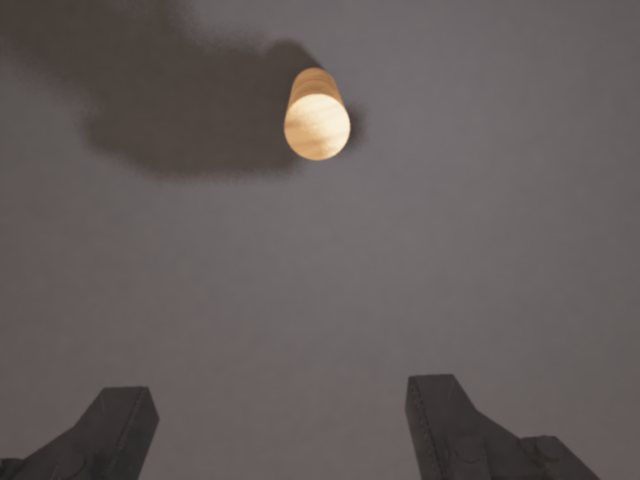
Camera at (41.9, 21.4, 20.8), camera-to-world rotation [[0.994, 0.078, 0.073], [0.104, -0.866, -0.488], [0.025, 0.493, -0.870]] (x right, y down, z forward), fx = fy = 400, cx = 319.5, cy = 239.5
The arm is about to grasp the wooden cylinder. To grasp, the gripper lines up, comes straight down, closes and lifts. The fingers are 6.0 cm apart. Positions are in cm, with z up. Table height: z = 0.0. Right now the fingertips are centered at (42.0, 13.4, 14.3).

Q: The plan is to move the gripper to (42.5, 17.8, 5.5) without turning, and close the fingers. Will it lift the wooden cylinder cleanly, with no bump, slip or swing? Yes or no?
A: Yes
